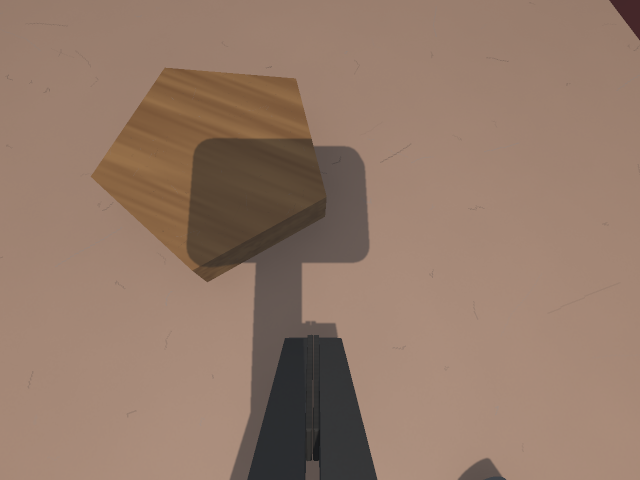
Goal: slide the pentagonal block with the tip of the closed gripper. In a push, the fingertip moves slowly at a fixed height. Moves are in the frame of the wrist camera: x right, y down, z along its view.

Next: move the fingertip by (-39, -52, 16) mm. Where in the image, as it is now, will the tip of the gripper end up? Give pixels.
(204, 190)

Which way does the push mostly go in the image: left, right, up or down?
up

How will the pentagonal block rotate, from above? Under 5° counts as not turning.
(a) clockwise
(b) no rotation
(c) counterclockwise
a

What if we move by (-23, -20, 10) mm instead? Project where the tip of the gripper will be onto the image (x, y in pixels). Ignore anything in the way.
(246, 284)

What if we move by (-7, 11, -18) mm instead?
(287, 410)

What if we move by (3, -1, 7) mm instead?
(322, 342)

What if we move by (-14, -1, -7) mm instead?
(264, 352)
